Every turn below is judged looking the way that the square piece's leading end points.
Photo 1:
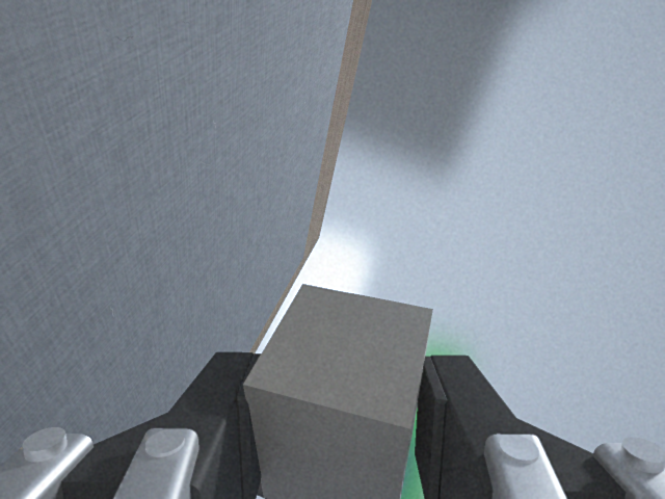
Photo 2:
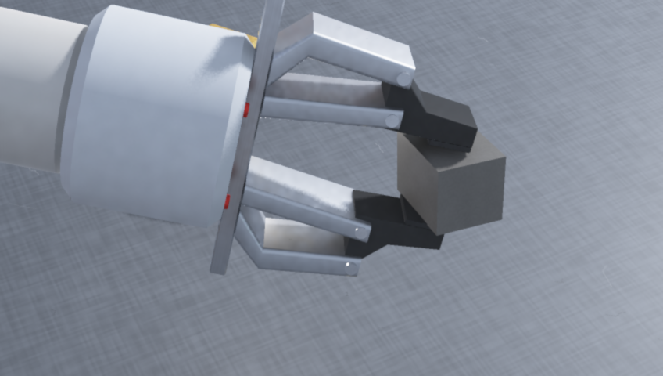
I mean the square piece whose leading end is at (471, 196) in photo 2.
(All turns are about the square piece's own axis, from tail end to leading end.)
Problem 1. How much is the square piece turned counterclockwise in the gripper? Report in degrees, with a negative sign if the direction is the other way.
-16
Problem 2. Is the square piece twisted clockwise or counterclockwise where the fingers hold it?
clockwise
